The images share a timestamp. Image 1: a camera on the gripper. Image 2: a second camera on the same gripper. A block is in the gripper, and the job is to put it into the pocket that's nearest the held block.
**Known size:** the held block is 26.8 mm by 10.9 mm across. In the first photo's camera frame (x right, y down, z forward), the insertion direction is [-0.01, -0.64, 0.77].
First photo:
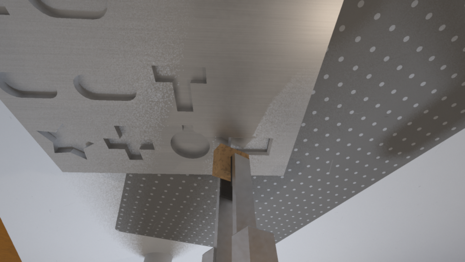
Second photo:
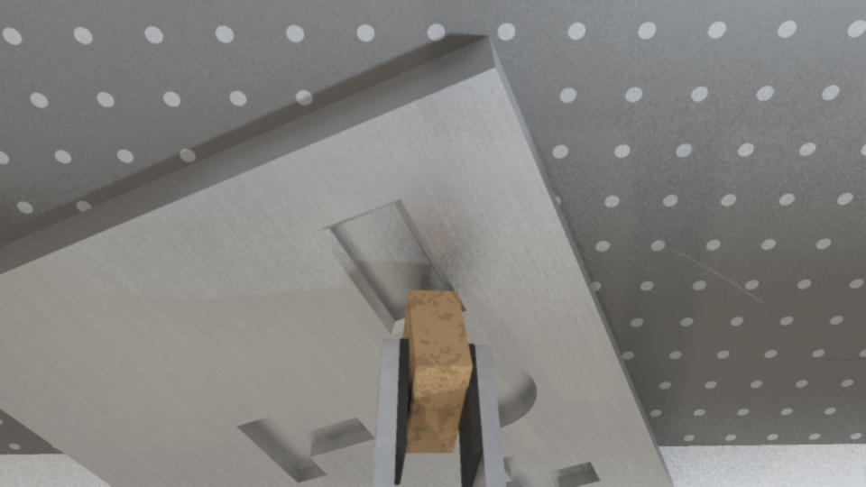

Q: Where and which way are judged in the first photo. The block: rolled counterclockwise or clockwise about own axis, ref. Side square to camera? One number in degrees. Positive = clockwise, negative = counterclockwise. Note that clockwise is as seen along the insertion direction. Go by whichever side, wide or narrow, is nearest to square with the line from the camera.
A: +34

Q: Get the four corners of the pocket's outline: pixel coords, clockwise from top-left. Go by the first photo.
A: (231, 139), (270, 140), (267, 153), (230, 153)

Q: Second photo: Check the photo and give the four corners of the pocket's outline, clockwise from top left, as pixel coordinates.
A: (328, 234), (395, 209), (455, 307), (394, 327)

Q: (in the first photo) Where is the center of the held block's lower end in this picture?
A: (231, 152)

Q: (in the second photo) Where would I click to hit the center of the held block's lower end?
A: (426, 333)

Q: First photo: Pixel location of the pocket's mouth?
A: (249, 146)

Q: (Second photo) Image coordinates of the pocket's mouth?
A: (395, 272)

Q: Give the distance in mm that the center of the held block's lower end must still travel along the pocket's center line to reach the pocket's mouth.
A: 6.0 mm

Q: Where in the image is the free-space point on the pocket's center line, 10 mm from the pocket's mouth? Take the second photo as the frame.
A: (393, 304)

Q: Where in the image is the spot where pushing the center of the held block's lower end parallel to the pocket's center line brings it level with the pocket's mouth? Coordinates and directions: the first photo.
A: (231, 147)

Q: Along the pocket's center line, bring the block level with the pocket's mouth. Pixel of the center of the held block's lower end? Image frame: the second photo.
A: (426, 315)

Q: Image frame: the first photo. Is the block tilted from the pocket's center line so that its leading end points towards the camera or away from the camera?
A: Towards

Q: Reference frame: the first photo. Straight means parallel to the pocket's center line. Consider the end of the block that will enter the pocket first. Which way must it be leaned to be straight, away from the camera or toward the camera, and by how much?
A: Away from the camera, 6°

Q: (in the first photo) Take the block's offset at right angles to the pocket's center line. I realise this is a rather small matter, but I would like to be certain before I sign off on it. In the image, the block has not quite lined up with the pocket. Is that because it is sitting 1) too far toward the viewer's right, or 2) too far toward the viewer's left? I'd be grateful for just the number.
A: 2

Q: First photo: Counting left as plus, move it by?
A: -15.2 mm

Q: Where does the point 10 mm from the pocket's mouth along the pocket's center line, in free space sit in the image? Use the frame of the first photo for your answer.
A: (250, 155)

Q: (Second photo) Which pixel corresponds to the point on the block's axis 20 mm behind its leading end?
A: (434, 401)

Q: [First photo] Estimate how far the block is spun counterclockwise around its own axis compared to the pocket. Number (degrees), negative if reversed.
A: -31

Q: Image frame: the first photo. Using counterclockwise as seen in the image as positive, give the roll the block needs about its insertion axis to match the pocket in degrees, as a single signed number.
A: 31

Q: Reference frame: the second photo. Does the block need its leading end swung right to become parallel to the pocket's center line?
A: Yes

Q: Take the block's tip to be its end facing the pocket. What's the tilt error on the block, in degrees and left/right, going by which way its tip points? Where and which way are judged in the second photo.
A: 5° left
